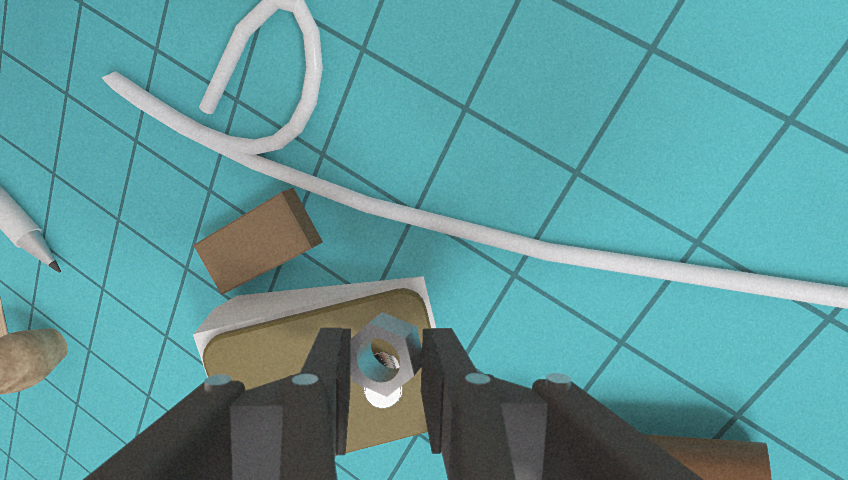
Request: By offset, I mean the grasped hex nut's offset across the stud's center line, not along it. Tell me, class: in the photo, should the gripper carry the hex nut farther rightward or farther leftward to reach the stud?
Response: It should carry it farther leftward.
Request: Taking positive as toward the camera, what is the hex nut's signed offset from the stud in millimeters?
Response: +14.9 mm
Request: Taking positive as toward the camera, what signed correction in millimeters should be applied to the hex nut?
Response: -14.9 mm
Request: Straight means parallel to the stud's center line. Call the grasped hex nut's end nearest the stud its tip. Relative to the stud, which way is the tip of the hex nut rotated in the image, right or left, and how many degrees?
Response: Right, 23 degrees
